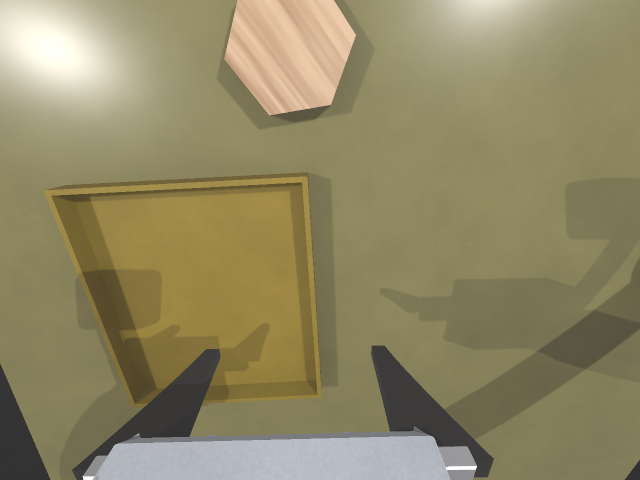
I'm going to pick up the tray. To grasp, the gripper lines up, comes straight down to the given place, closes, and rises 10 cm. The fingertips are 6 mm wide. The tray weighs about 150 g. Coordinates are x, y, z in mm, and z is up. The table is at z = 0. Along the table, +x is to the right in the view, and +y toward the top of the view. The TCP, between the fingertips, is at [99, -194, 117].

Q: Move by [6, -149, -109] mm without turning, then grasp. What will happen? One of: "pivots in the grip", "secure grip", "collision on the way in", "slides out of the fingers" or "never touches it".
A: collision on the way in

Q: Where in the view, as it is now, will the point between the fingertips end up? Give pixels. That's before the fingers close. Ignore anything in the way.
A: [313, 388]

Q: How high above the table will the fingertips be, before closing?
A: 8 mm
